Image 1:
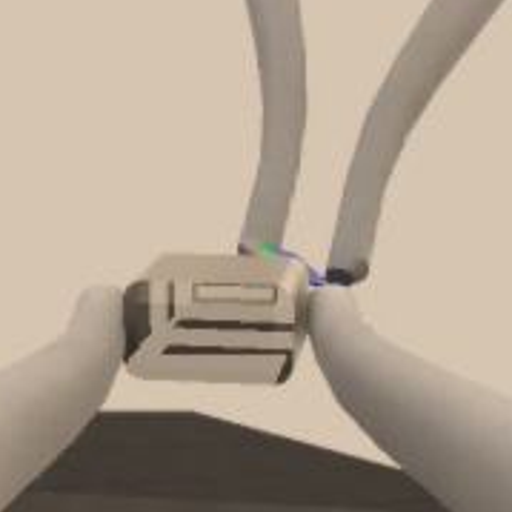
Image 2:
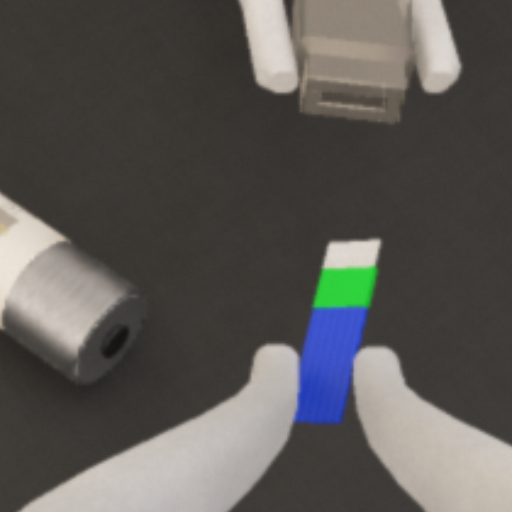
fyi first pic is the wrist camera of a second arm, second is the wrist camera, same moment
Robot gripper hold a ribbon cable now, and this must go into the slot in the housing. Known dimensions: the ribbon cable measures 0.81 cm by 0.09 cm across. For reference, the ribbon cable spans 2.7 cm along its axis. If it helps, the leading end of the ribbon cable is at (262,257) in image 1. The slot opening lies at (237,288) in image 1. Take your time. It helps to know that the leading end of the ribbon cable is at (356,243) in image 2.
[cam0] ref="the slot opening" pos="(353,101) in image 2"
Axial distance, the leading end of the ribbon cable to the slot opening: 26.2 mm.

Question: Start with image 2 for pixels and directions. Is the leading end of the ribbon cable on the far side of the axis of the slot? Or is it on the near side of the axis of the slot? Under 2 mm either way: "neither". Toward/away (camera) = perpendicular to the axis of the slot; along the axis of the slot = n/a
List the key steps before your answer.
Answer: Image 2: tip at (356,243), slot at (353,101)
Image 1: tip at (262,257), slot at (237,288)
Let g be the gap along the axis, d the offset away from image 2's camera, and s the offset to the right in image 2
s ≈ 0.0 mm
In image 2 it looks 19.1 mm out along the axis: 0.69 g + 0.72 d = 19.1
In image 1 it looks 5.2 mm out along the axis: 0.25 g - 0.9 d - 0.35 s = 5.2
Solving: g = 26.1 mm, d = 1.5 mm
So: neither

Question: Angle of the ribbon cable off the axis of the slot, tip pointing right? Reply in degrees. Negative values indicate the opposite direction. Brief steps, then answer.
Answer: Tip at (356,243)
20 mm back along its center line: (324,376)
If it were straight, that would be at (358,361)
The difference has a component of 34.6 px left
At about 7.68 px/mm, that's 34.6 / 7.68 = 4.5 mm
Its tail end leans asin(4.5 / 20) = 13° that way, so its tip points right
So: +13

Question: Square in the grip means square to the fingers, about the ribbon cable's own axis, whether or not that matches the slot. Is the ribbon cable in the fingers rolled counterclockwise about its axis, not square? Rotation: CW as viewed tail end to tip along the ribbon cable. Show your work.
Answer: Across its tip, its midline runs from (330,244) to (382,241)
Square in the fingers, that would run from (327,237) to (385,249)
So it's rolled about 30° counterclockwise
So: Yes

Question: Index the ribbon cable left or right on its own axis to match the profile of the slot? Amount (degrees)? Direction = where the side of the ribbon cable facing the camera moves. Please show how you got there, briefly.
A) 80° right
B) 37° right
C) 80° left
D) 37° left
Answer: Across its tip, its midline runs from (330,244) to (382,241)
Matched to the slot, that would run from (327,235) to (384,250)
So it's rolled about 37° left
So: B

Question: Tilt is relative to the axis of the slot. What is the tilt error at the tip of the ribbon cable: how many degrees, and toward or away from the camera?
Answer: 13° toward the camera

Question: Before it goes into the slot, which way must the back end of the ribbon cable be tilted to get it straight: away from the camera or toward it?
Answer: The back end must be tilted 13° toward the camera.
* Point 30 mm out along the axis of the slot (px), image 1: (267,241)
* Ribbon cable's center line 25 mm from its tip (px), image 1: (312,271)
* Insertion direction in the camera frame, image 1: [-0.16, 0.22, -0.96]
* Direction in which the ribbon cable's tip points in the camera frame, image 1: [-0.33, -0.05, -0.94]
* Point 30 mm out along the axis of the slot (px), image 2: (356,258)
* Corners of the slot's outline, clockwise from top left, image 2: (323,92), (386,99), (383,110), (320,103)
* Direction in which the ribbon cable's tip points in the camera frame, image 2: [0.23, -0.91, 0.36]
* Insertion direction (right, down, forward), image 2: [0.01, -0.81, 0.58]
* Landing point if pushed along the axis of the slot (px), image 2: (353,108)
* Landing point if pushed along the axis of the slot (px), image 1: (234,300)
